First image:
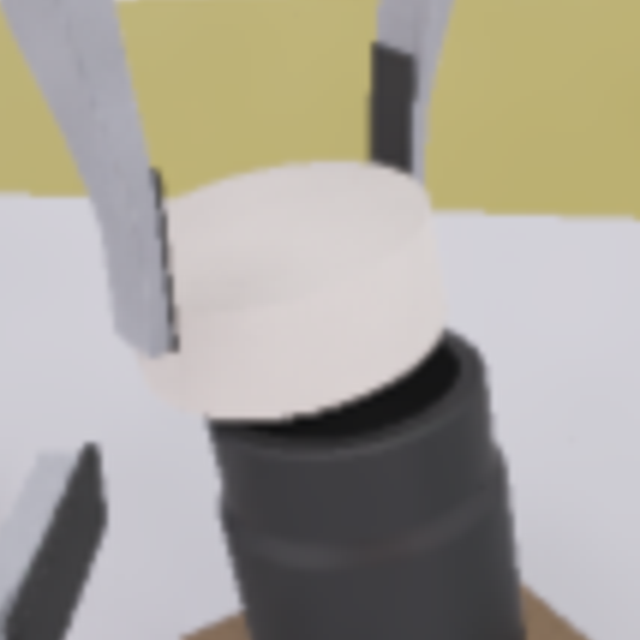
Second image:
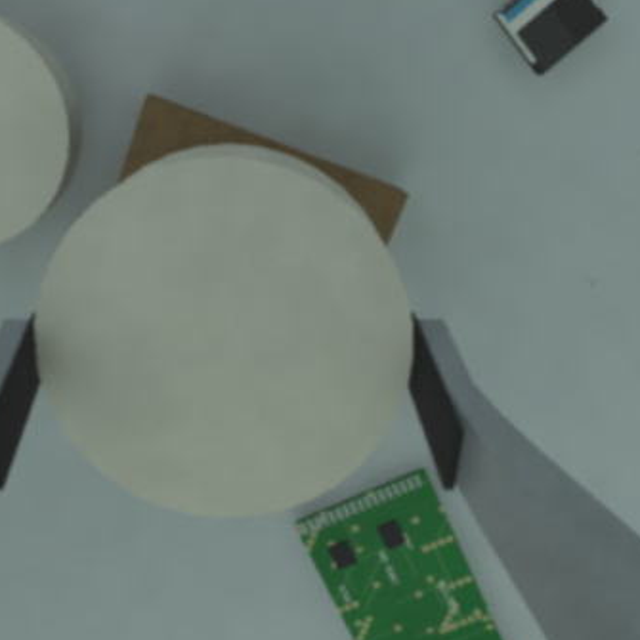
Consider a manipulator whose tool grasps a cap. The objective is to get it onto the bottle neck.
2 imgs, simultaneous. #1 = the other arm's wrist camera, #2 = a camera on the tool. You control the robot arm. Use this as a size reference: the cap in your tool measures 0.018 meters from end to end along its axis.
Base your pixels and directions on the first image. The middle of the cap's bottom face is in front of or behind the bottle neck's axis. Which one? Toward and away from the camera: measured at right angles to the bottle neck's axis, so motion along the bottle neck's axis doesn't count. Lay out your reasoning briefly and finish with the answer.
The first image: leading end at (294, 333), bottle neck at (343, 379)
The second image: leading end at (229, 312), bottle neck at (234, 353)
Let g be the gap along the axis, d the offset away from the first image's camera, and s the offset to the right in the first image
s ≈ -6.4 mm
In the first image it looks 8.5 mm out along the axis: 0.89 g + 0.46 d + 0.01 s = 8.5
In the second image it looks -6.3 mm out along the axis: 0.31 g - 0.68 d + 0.66 s = -6.3
Solving: g = 6.5 mm, d = 6.0 mm
=> behind

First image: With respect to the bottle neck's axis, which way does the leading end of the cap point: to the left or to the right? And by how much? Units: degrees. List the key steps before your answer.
Leading end at (294, 333)
10 mm back along its center line: (280, 278)
If it were straight, that would be at (282, 276)
The difference has a component of 2.8 px to the left
At about 6.42 px/mm, that's 2.8 / 6.42 = 0.4 mm
Its tail end leans asin(0.4 / 10) = 2° that way, so its leading end points to the right
=> 2° right

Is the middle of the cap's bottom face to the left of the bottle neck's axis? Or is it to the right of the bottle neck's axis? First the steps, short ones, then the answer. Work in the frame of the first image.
Leading end at (294, 333), bottle neck at (343, 379)
Gap along the axis ≈ 6.6 mm
Pushed straight on, it lands at (301, 369)
Its miss has a component of 39.8 px to the left
Scale that way ≈ 6.21 px/mm
Offset = 39.8 / 6.21 = 6.4 mm
=> left

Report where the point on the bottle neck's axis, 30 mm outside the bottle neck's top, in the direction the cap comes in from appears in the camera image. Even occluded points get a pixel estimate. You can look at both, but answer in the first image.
(311, 199)

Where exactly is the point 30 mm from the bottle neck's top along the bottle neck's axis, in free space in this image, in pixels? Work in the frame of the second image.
(236, 426)

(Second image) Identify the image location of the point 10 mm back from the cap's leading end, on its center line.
(225, 331)

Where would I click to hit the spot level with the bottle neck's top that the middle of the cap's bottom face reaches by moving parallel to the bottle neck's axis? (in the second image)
(229, 301)

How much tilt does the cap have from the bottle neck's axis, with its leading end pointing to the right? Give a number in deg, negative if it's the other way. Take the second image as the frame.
4

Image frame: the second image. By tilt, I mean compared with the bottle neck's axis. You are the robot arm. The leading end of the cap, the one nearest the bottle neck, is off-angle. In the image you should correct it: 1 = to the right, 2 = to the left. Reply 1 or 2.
2
